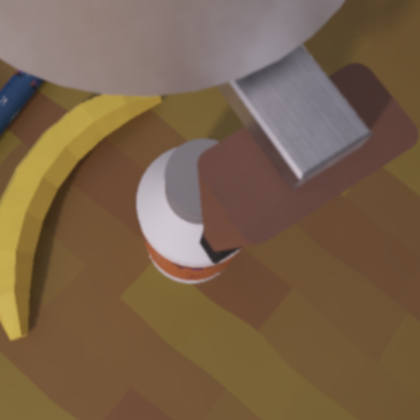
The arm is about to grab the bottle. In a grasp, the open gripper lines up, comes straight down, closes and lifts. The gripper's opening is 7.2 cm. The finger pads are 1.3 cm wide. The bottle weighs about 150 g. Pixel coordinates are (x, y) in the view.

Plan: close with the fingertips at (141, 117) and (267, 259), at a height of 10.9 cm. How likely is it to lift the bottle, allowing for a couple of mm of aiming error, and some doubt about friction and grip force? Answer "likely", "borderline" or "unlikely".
likely
